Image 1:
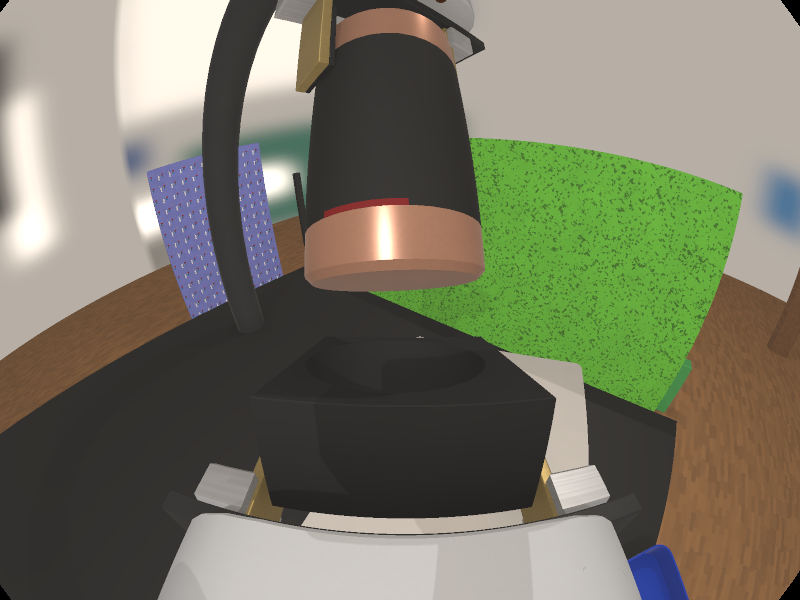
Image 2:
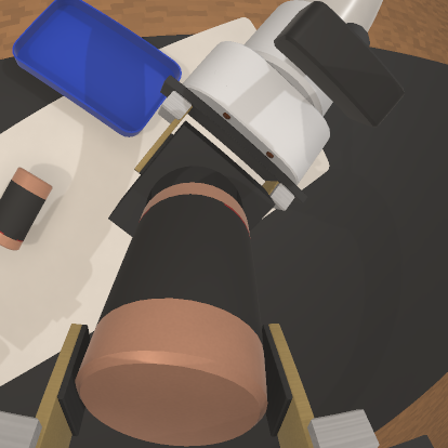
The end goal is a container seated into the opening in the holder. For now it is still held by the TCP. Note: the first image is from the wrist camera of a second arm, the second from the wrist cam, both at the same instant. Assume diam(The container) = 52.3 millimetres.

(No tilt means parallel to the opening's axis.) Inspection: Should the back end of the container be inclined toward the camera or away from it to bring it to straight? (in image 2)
The back end should be inclined 8° toward the camera.

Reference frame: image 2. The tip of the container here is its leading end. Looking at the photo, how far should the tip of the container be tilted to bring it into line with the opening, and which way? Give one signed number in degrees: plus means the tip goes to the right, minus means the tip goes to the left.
-3°

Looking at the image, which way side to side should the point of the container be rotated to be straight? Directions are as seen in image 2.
Left
